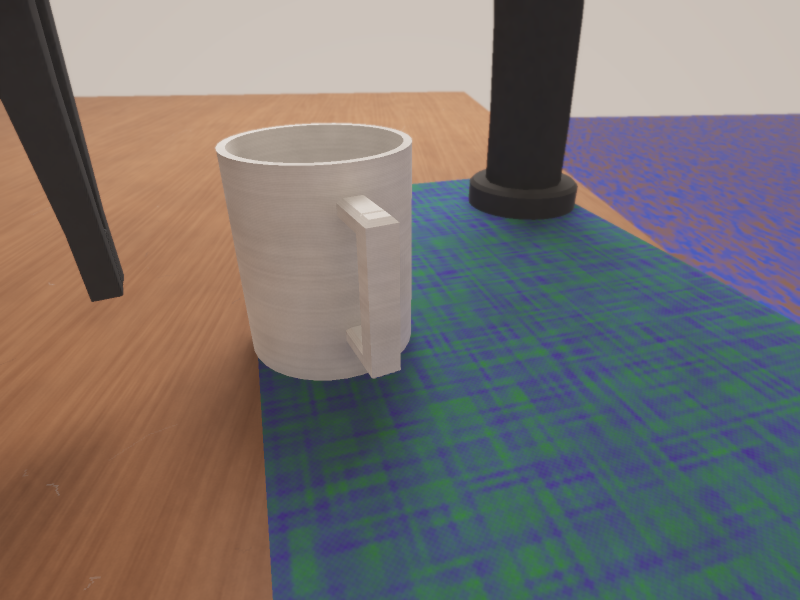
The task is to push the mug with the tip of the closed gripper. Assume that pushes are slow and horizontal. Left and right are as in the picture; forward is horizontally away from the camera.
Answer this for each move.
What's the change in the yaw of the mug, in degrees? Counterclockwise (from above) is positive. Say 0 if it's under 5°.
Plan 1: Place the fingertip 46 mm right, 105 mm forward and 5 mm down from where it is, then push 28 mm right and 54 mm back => 0
